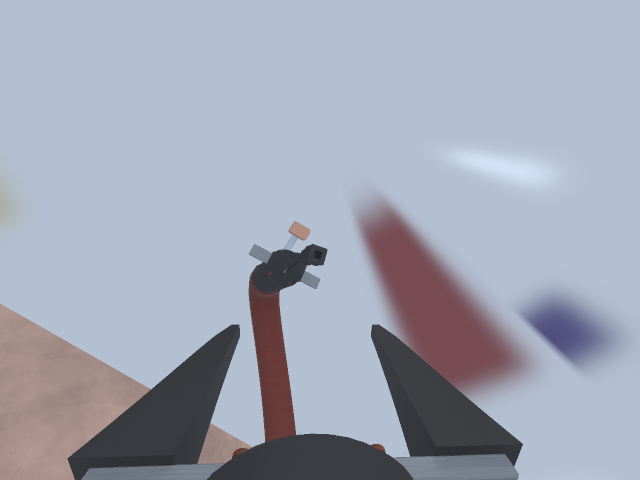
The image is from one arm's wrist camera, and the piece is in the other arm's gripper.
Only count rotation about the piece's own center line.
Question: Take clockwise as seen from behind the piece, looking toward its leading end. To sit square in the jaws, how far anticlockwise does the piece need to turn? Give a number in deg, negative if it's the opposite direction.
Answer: +11
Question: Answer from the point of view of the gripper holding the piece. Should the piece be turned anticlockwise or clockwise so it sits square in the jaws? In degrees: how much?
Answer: anticlockwise, 11°
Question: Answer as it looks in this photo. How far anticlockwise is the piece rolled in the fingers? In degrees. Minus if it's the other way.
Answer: +11
